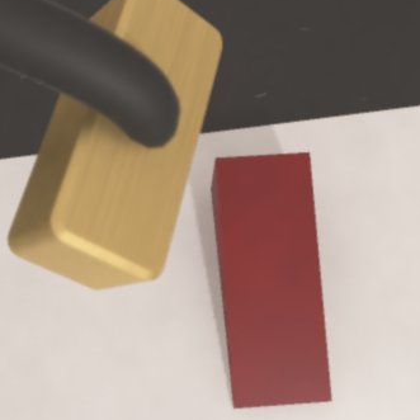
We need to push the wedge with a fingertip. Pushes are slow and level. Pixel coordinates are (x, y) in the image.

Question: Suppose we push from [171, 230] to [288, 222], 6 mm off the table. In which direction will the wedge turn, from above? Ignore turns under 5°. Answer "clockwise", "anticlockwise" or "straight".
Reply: clockwise
